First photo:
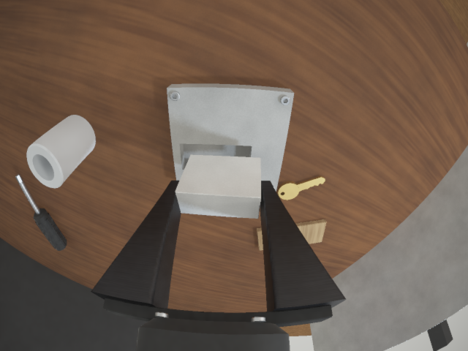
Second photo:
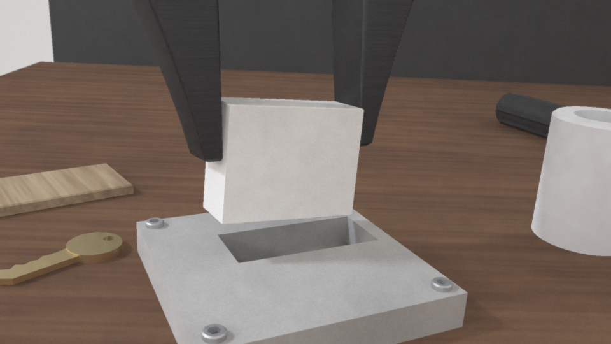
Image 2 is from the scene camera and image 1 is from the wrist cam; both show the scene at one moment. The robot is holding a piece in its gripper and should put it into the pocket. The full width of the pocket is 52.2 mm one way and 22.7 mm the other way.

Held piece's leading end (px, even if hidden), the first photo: (225, 166)
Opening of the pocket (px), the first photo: (215, 158)
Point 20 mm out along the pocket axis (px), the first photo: (213, 173)
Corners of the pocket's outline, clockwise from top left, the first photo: (179, 143), (251, 146), (249, 172), (182, 169)
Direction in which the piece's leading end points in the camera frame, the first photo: [0.09, -0.65, 0.76]
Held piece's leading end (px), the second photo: (278, 212)
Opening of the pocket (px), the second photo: (298, 237)
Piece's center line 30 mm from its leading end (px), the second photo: (286, 125)
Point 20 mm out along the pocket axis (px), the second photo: (301, 184)
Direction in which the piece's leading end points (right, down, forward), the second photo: [-0.09, 0.97, 0.22]
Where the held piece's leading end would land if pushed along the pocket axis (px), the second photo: (277, 240)
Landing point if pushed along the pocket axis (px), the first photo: (226, 158)
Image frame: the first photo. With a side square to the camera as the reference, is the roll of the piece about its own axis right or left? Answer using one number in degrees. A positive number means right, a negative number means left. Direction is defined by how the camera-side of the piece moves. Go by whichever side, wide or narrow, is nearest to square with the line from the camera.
-10.7
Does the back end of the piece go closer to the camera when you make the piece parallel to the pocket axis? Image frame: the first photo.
Yes
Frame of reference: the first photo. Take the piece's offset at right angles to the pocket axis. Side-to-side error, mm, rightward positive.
8 mm
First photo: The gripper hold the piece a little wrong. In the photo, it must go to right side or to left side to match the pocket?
Left side
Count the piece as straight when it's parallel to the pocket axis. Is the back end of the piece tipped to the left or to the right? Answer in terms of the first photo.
left
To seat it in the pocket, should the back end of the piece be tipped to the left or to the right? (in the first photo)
right
